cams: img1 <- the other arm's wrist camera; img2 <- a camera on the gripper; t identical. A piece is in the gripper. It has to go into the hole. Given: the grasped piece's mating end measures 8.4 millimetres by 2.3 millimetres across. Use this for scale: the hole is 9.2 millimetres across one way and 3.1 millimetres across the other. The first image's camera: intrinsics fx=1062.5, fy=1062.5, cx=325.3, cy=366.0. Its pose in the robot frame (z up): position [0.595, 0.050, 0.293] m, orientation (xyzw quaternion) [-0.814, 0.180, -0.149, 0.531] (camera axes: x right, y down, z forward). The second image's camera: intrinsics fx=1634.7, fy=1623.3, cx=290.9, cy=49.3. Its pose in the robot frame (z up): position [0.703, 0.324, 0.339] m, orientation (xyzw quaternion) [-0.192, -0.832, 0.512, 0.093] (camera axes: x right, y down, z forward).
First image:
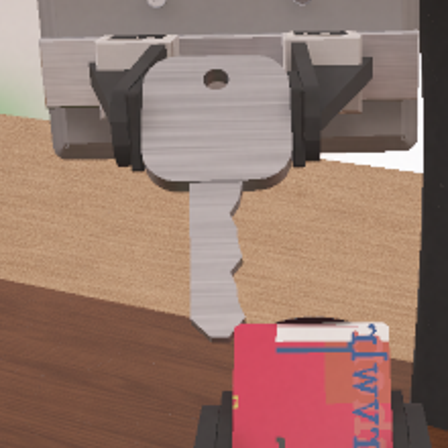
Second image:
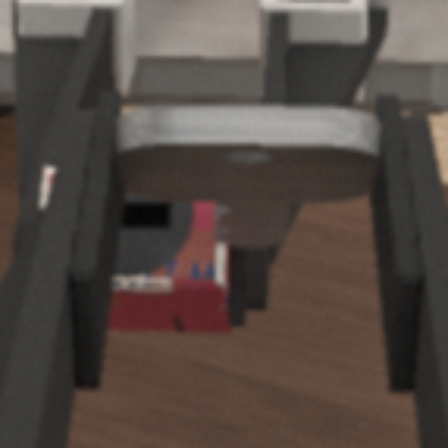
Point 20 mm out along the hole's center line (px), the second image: (110,163)
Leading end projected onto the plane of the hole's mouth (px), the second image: (247,237)
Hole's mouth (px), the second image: (130,215)
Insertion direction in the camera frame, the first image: [0.01, 0.95, -0.32]
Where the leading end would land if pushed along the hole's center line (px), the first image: (220,341)
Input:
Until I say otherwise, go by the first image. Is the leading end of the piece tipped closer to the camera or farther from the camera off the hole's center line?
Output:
Closer
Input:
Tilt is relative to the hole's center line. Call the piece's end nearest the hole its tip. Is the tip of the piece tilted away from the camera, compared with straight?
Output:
No
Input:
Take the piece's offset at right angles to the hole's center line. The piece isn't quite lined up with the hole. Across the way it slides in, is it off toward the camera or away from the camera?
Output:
away
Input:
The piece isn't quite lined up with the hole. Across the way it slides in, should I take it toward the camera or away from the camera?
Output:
toward
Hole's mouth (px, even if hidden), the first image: (313,335)
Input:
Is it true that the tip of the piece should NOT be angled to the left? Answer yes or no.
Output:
no
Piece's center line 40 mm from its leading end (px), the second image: (248,149)
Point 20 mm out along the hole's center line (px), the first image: (312,207)
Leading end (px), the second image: (247,237)
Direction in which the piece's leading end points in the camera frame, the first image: [0.05, 0.93, -0.37]
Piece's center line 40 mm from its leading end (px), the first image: (217,105)
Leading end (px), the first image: (220,340)
